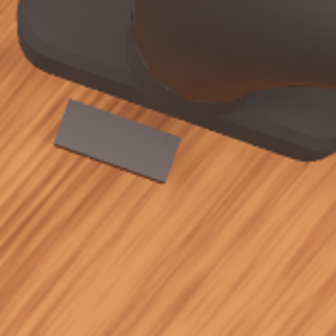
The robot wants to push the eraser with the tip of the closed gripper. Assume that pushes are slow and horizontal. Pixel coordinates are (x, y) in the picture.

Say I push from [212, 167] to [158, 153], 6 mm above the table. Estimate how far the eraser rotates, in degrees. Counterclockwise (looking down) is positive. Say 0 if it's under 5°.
0
